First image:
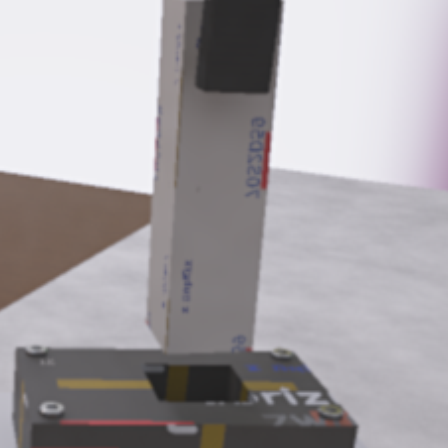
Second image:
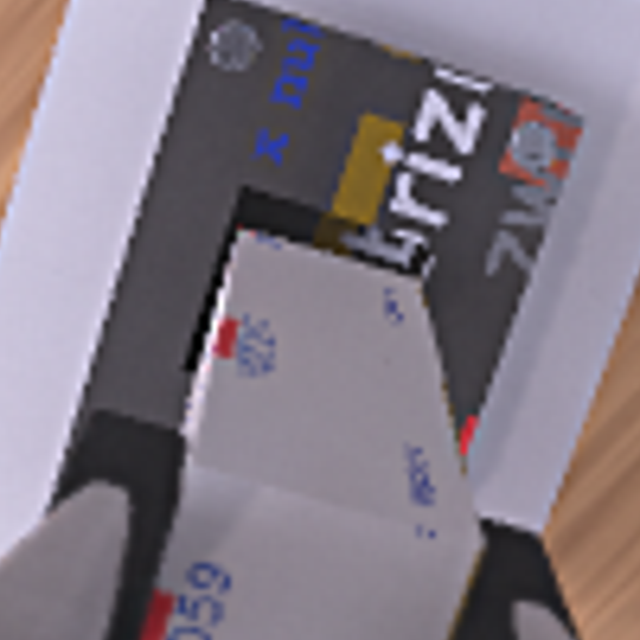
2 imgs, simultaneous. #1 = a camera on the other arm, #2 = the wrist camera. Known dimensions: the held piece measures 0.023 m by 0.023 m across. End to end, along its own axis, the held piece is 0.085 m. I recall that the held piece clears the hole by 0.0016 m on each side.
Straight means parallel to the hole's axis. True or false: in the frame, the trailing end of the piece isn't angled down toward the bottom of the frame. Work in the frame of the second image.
False
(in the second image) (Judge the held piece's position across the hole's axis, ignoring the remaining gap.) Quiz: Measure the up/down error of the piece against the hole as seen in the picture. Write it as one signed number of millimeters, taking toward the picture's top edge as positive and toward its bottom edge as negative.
-1.2 mm
